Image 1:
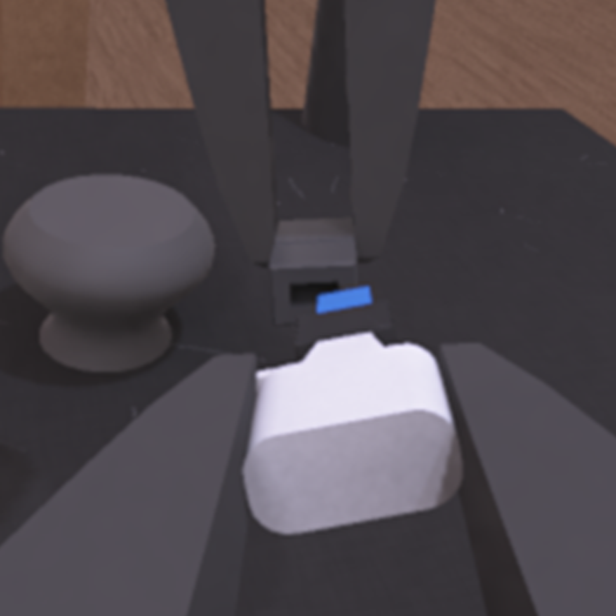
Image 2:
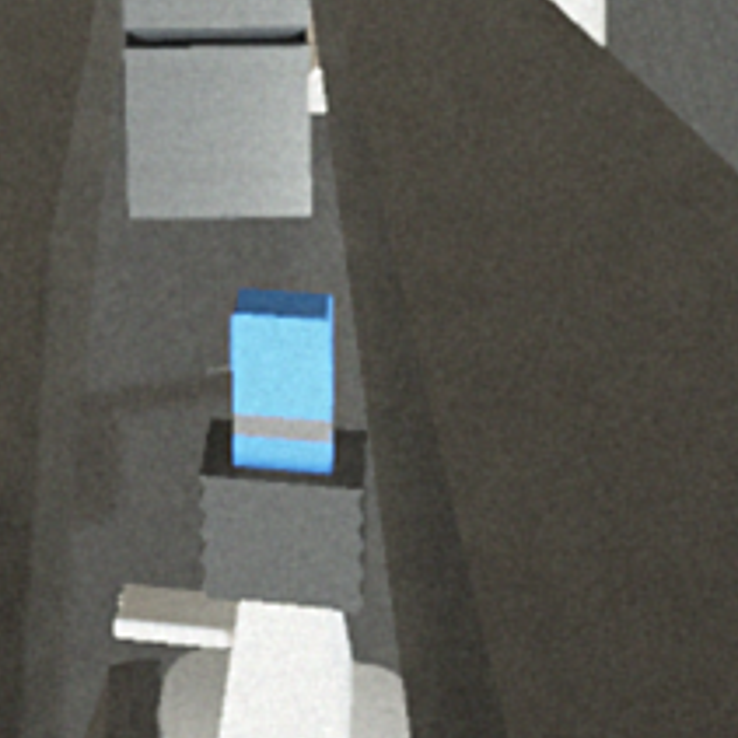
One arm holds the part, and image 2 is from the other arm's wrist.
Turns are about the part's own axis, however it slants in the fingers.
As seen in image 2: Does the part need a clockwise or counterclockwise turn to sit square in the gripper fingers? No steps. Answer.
Counterclockwise

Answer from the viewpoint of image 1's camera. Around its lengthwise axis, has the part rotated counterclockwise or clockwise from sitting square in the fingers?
Counterclockwise
